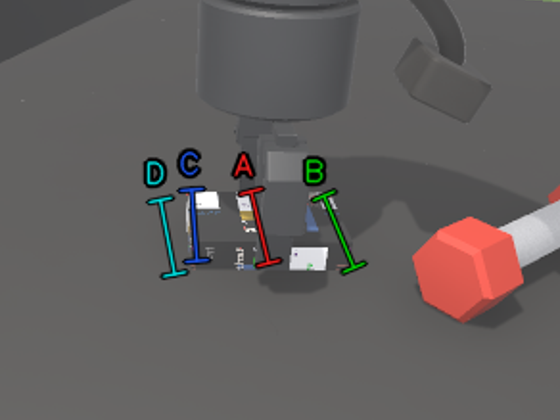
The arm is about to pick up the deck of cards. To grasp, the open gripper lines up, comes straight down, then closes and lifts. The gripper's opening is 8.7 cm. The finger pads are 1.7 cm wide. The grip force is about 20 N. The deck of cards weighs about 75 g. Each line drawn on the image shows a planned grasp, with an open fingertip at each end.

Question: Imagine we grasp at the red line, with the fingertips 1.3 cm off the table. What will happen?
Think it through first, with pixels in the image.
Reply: Open fingertips: (251, 191) and (268, 263)
Way in: clear.
The fingers overlap it by 0.4 cm from their tips.
Width at the pads: 6.1 cm
Once gripped, the pads press on it head-on.
Weight: about 75 g
Center of mass: (264, 229), 0.4 cm horizontally from the middle of where it's gripped
The pads can hold that.
Answer: It's held firmly, and lifts cleanly.
